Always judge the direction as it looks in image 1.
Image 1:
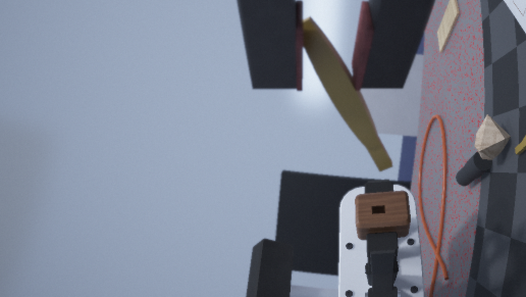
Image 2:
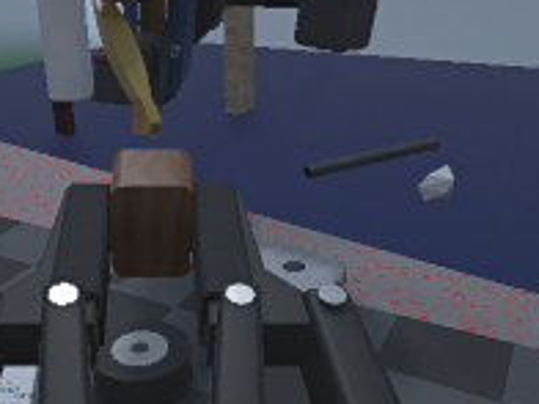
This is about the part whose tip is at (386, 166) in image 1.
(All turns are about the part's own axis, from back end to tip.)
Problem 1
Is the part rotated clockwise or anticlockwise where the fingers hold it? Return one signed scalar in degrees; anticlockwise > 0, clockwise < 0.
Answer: -9
